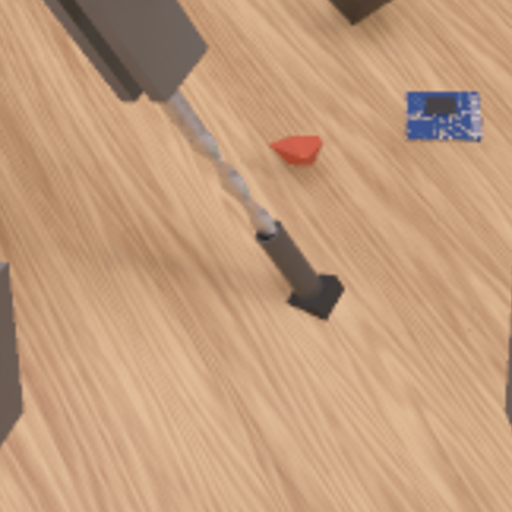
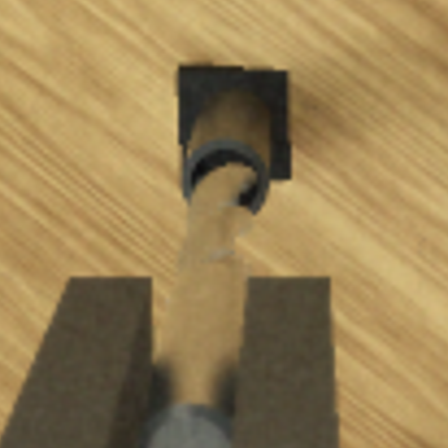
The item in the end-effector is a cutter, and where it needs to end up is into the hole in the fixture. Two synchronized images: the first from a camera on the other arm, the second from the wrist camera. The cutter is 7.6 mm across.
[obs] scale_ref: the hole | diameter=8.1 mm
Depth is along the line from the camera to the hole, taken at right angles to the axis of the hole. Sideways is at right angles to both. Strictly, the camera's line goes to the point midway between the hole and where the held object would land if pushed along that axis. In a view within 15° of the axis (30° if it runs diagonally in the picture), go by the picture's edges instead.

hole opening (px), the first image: [268, 231]
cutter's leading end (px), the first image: [268, 231]
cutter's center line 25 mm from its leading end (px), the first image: [230, 180]
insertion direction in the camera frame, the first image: [0.45, 0.61, 0.65]
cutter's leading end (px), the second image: [225, 182]
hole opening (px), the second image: [225, 182]
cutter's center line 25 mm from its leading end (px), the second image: [218, 238]
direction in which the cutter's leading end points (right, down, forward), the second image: [-0.01, -0.32, 0.95]
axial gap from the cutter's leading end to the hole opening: 0.2 mm
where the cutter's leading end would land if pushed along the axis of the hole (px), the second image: [225, 181]
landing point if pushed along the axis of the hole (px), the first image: [268, 231]
